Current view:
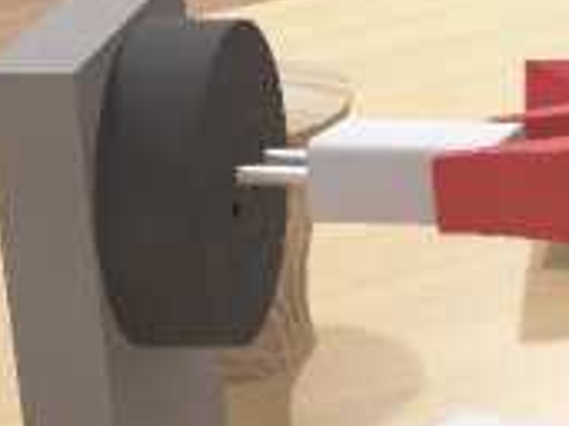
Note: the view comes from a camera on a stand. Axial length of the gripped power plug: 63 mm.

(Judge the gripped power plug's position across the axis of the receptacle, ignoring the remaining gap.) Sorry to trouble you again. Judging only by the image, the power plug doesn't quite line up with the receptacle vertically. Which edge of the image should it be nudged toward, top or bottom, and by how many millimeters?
Bottom, 7.3 mm

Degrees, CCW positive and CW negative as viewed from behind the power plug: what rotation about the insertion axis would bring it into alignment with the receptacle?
9.2°

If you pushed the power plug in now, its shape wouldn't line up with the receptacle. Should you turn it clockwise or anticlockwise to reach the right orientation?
Turn it anticlockwise.

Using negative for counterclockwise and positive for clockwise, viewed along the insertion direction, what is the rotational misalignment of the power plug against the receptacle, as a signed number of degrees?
+9.2°

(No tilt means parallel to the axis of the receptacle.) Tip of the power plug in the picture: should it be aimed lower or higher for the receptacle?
lower

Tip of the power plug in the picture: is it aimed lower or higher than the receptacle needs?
higher

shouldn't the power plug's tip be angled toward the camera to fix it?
yes

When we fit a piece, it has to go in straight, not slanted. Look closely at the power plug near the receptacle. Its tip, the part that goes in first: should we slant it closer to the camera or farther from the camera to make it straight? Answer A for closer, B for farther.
A

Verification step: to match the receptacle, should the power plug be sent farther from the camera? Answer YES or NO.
YES
